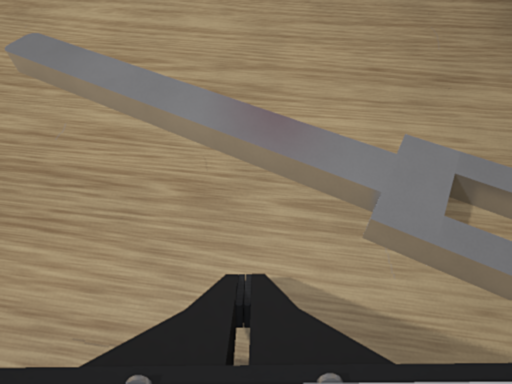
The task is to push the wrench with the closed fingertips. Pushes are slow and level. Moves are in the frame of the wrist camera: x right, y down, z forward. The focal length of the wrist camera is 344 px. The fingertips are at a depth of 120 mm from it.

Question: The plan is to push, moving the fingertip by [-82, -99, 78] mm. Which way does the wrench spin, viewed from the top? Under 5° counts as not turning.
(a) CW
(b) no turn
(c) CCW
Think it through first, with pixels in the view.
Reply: The push goes from [245, 284] to [106, 76].
In the view, it goes mostly up.
The center of mass is at [235, 128].
The push's line passes left of the center of mass.
Pushing up, left of the center of mass, turns it clockwise.
Answer: a
